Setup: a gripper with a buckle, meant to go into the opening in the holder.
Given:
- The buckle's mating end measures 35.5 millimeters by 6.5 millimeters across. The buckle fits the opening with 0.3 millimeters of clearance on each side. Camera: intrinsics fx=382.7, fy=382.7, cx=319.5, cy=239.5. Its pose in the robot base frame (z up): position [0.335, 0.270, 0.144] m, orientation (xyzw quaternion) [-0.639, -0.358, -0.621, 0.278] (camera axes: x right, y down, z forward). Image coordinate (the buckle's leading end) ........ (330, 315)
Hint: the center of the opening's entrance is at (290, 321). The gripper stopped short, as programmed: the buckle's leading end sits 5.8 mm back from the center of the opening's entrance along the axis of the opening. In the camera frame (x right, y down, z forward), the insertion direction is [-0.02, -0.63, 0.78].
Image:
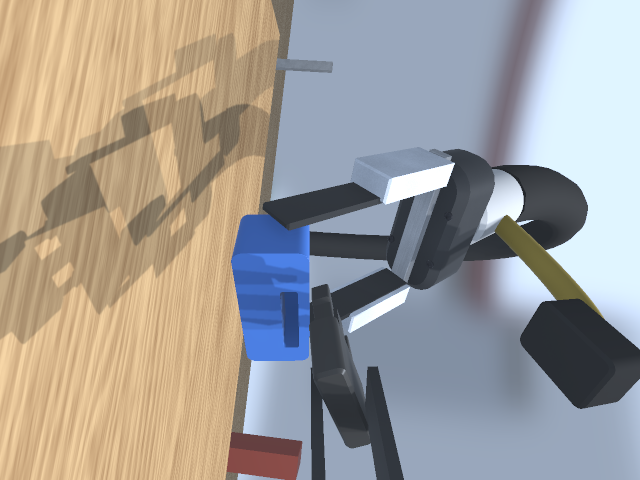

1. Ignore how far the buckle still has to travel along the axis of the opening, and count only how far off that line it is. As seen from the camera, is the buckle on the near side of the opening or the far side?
near

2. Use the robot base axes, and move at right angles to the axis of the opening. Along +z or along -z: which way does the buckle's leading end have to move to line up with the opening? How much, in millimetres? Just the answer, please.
16.2 mm -z

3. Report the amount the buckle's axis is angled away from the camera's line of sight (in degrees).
43.8

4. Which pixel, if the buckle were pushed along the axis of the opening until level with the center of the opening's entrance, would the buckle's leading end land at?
(330, 304)

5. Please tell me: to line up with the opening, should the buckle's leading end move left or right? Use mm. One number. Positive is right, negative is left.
-16.5

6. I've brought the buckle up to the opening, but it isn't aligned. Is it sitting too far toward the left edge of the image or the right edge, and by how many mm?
The right edge, 16.5 mm

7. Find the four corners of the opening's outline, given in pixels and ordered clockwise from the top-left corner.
(279, 291), (297, 291), (299, 347), (283, 347)

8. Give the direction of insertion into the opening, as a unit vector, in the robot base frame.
[-0.04, 0.99, -0.14]

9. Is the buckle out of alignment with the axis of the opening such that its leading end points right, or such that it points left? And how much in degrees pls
3.4 degrees left

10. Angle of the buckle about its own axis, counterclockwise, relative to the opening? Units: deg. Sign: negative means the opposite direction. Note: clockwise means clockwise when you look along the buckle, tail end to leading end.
17.6

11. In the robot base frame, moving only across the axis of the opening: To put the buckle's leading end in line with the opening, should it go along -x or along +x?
+x

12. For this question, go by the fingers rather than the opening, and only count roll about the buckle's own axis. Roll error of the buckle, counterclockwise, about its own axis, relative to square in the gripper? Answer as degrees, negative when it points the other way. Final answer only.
17.0

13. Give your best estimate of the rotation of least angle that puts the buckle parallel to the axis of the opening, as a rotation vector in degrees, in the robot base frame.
[3, 1, 7]

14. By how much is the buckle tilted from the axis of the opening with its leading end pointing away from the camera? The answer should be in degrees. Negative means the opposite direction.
7.0

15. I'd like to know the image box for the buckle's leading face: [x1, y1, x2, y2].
[310, 283, 349, 344]

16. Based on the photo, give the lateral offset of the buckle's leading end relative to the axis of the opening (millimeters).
19.6
